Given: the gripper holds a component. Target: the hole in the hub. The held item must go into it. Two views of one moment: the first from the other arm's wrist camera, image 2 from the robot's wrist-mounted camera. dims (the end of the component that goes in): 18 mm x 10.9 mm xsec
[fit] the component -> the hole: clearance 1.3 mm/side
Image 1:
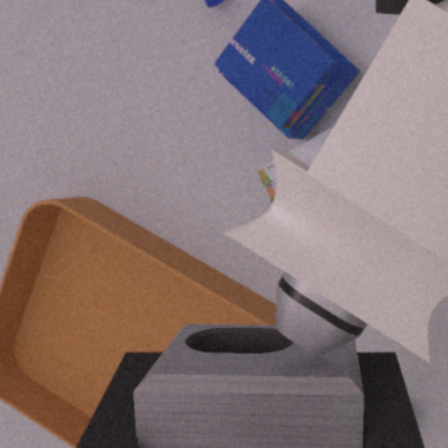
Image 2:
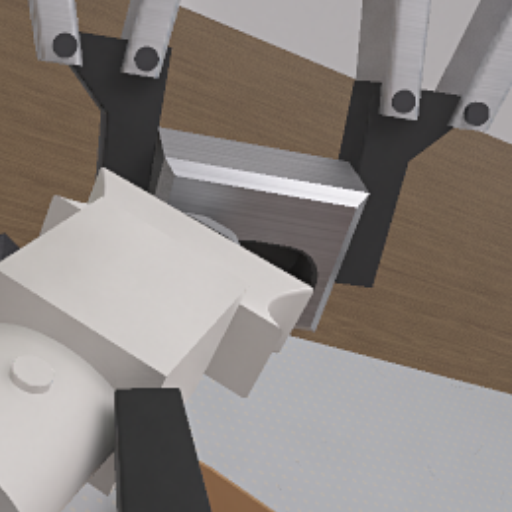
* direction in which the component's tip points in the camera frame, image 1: [-0.51, 0.83, 0.22]
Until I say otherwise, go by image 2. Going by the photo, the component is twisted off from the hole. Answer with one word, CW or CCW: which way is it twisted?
CW
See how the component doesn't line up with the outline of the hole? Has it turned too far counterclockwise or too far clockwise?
clockwise
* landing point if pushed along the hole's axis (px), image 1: x=299, y=356
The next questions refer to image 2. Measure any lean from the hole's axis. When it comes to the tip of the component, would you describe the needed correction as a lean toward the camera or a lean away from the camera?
Toward
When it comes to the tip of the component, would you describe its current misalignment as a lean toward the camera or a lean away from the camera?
Away
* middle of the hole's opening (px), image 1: x=240, y=339
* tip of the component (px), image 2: x=212, y=237
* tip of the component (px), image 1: x=299, y=339
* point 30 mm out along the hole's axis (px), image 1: x=237, y=191
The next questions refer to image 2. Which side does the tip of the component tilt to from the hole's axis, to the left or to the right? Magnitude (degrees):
26 deg right
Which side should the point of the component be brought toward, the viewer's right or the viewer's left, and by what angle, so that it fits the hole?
The viewer's left, 26°
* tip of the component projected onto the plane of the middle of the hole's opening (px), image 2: x=210, y=228
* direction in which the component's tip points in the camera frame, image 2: [0.46, -0.35, 0.82]
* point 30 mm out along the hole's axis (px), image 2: x=294, y=372
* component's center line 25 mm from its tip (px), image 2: x=156, y=289
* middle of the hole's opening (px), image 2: x=261, y=276
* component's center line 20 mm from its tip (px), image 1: x=356, y=249
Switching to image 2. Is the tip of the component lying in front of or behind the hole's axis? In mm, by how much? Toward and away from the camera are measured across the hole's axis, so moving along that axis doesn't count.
14 mm in front
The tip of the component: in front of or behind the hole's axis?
in front
